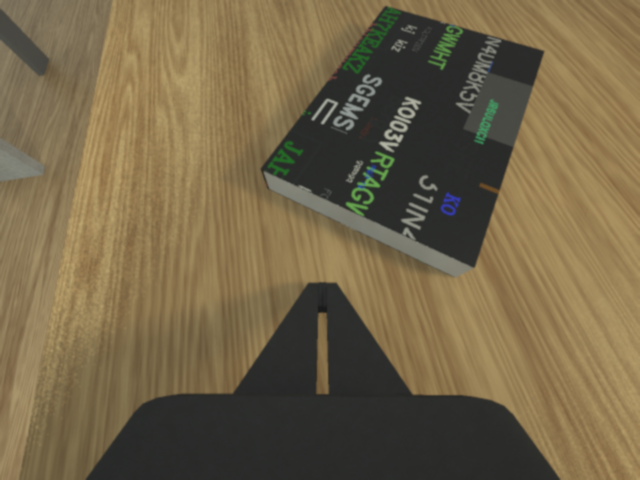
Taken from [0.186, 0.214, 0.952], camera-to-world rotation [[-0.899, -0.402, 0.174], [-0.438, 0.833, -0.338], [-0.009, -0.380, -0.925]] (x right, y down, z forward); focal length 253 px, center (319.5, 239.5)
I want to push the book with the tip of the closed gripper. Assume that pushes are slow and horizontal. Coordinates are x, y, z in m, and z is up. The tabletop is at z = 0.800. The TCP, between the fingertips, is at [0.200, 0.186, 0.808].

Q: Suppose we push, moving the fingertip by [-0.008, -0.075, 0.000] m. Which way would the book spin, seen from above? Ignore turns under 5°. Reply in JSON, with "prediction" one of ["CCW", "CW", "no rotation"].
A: {"prediction": "no rotation"}
